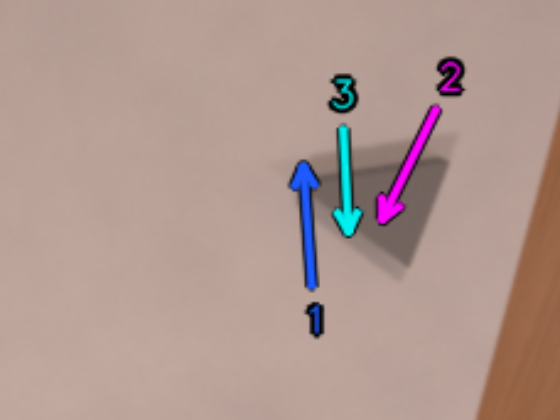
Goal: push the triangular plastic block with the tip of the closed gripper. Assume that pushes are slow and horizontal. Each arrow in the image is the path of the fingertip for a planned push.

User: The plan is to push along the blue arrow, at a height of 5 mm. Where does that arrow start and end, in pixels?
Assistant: From (311, 285) to (303, 166)

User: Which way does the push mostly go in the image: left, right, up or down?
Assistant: up

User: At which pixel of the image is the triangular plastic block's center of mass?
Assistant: (381, 203)

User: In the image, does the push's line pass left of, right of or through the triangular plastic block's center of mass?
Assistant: Left of it

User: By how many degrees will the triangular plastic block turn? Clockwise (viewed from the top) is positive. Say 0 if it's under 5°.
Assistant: 21
